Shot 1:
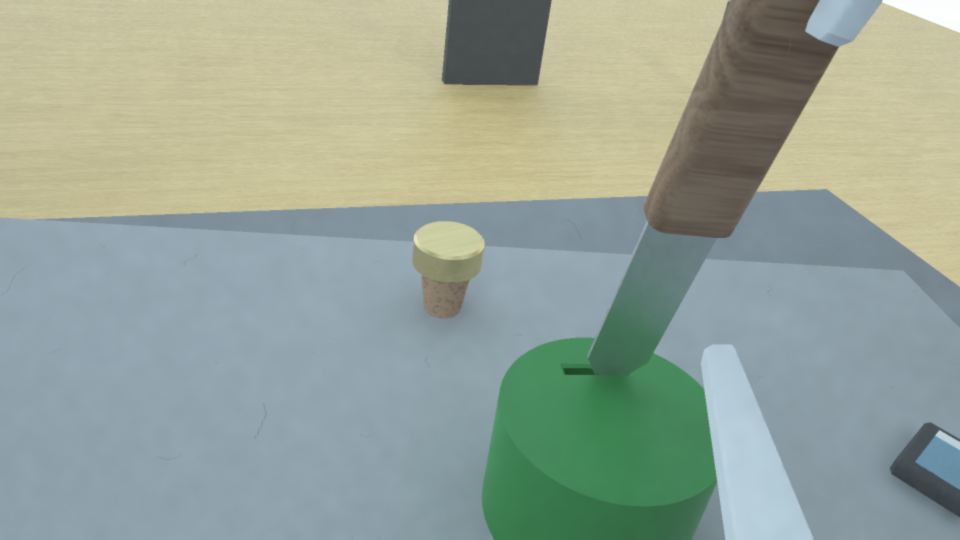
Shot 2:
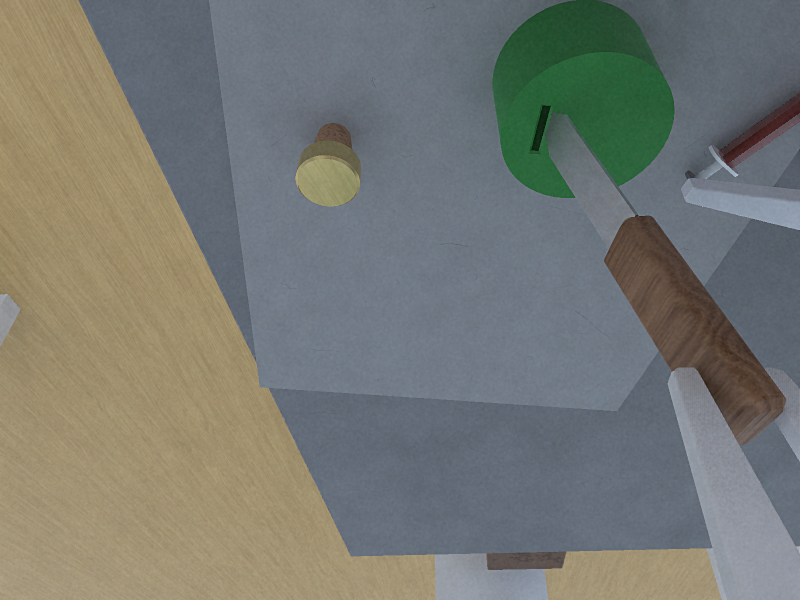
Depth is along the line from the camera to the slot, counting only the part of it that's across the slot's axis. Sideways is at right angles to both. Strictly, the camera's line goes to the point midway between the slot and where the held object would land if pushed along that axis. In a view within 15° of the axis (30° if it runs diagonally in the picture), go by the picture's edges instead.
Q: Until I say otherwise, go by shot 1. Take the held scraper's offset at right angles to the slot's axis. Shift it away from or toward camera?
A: Away
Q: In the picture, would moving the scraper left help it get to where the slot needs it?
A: Yes
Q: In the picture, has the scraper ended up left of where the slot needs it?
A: No
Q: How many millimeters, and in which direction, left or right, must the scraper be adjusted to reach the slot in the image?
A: 4.0 mm, left
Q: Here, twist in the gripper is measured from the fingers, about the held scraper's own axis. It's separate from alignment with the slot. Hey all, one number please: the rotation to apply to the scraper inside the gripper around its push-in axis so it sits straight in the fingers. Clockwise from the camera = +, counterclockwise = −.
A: -7°
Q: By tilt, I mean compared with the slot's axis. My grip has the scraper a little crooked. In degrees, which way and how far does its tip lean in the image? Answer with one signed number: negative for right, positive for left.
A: 6°
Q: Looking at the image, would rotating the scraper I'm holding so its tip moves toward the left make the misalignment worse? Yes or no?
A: Yes
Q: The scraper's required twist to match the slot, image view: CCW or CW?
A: CCW
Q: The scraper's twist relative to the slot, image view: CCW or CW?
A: CW
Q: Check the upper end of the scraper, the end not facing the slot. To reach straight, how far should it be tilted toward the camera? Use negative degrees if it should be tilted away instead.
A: -13°
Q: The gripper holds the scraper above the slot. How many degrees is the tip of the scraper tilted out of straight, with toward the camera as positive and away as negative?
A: -13°
